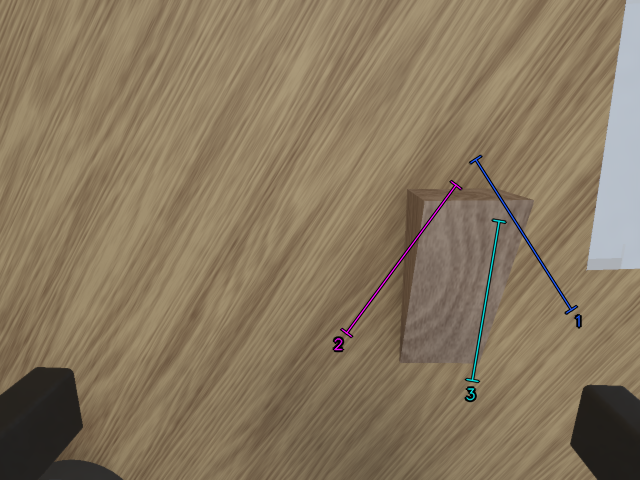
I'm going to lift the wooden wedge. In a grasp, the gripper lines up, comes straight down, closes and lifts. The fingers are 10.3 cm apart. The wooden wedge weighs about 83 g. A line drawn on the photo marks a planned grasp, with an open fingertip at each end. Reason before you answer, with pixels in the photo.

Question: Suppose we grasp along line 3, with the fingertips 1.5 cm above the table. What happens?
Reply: Open fingertips: (472, 380) and (499, 221)
Way in: a finger hits the wooden wedge at (511, 215).
Answer: A finger hits the wooden wedge on the way in.
